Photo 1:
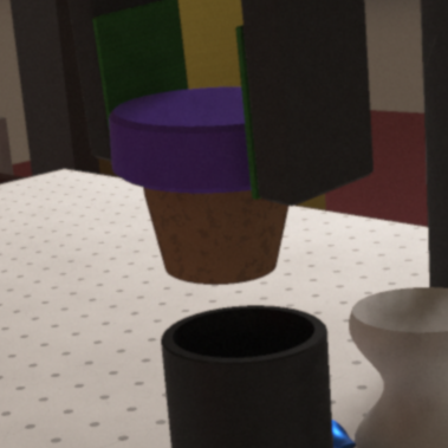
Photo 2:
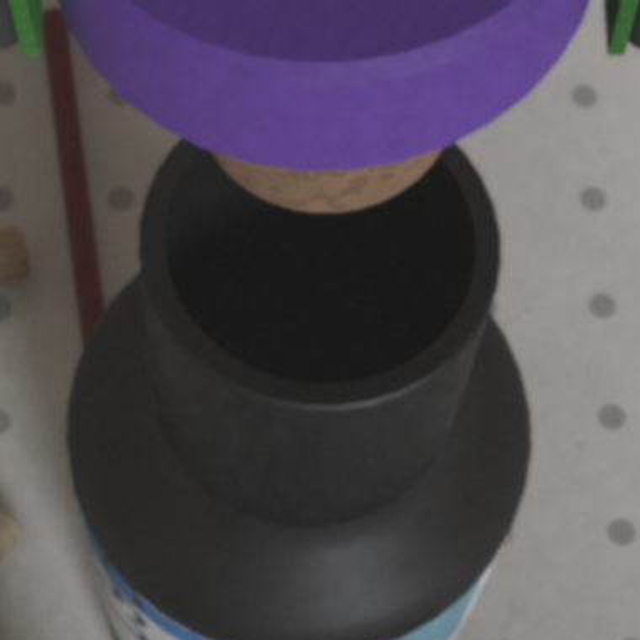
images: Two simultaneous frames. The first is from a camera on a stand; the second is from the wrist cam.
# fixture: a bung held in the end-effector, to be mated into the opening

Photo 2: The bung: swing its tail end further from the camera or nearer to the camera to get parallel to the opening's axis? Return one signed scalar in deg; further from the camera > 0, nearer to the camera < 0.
0
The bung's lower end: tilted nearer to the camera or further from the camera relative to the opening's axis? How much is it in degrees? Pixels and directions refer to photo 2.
0°
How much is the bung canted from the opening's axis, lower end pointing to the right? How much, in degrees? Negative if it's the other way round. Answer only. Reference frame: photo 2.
+4
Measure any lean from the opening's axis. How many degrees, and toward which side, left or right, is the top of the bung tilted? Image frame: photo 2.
4 degrees, left
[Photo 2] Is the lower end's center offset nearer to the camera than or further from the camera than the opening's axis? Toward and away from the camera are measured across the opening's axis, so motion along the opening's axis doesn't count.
further
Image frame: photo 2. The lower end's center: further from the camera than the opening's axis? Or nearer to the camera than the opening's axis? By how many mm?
further, 4.7 mm
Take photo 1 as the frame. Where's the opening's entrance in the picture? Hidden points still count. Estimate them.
[243, 331]
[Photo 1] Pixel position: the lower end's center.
[220, 265]
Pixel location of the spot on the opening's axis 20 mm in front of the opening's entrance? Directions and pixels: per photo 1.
[235, 233]
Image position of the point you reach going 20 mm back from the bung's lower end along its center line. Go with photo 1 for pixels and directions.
[216, 163]
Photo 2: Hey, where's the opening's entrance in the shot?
[321, 240]
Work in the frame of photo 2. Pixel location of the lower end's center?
[326, 96]
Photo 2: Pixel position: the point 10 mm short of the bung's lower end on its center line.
[325, 18]
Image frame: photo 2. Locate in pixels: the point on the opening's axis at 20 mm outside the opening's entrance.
[335, 111]
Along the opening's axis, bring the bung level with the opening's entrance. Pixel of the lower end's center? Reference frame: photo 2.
[316, 192]
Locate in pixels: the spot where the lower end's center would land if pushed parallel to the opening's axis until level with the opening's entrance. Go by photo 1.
[226, 338]
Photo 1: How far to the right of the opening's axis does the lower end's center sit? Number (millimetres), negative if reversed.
-3.4
